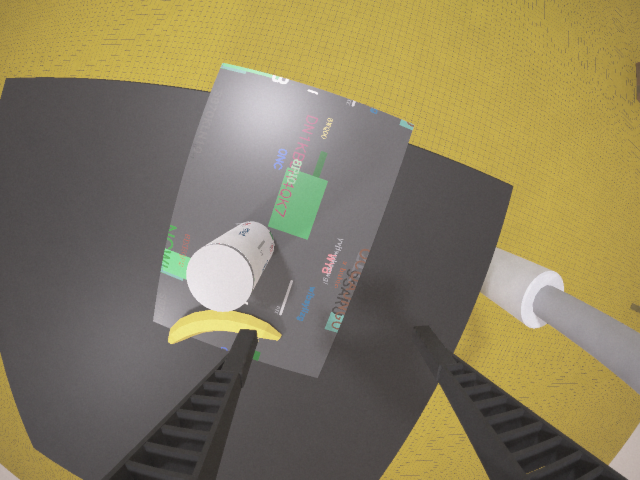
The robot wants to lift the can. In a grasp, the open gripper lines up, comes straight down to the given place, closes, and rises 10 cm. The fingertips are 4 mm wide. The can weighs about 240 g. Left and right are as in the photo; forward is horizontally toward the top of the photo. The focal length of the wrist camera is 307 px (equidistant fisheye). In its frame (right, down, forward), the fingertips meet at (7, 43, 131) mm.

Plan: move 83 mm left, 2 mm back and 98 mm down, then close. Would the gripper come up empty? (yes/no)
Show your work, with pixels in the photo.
Open fingertips: (177, 273) and (262, 275)
Their height above the table: 126 mm
Way in: clear.
The fingers overlap it by 8 mm from their tips.
Width at the pads: 52 mm
Once gripped, the pads press on it head-on.
Weight: about 240 g
Center of mass: (238, 257), 3 mm horizontally from the middle of where it's gripped
The pads can hold that.
Answer: no

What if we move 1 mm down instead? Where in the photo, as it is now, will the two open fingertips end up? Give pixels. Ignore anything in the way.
(258, 334) and (411, 331)

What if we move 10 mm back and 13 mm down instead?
(263, 341) and (402, 338)

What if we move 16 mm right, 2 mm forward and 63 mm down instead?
(298, 285) and (405, 283)

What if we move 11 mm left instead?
(233, 335) and (388, 334)

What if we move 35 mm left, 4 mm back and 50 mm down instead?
(216, 301) and (329, 302)

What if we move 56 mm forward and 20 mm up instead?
(238, 214) and (440, 214)

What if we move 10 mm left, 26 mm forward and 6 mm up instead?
(227, 286) and (398, 285)

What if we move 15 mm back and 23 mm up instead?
(252, 394) and (422, 388)
